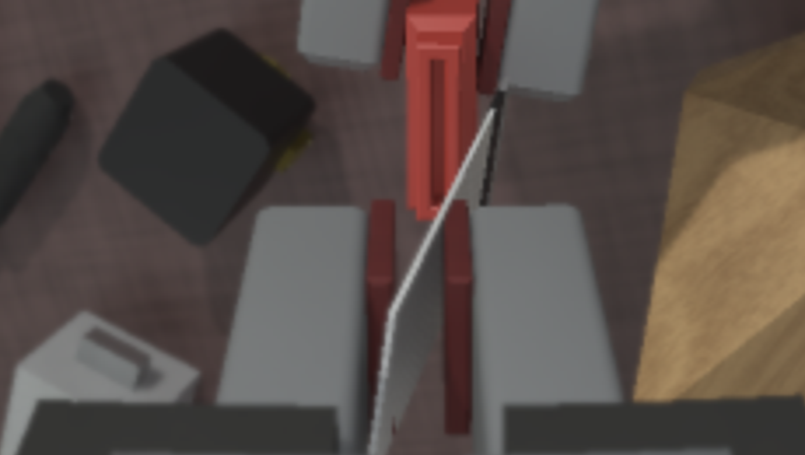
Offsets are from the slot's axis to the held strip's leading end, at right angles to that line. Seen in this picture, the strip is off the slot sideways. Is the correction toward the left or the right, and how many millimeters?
Toward the left, 6.8 mm
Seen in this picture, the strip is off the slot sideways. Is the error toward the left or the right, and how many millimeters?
Toward the right, 6.8 mm
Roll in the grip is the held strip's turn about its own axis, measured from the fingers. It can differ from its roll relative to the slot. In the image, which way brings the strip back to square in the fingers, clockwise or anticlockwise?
anticlockwise
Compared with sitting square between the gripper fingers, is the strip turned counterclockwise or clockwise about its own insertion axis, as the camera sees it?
Clockwise
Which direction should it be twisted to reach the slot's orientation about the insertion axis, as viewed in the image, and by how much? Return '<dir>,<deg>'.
counterclockwise,8
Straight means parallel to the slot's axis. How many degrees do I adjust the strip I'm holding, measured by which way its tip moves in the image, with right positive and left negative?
-9°
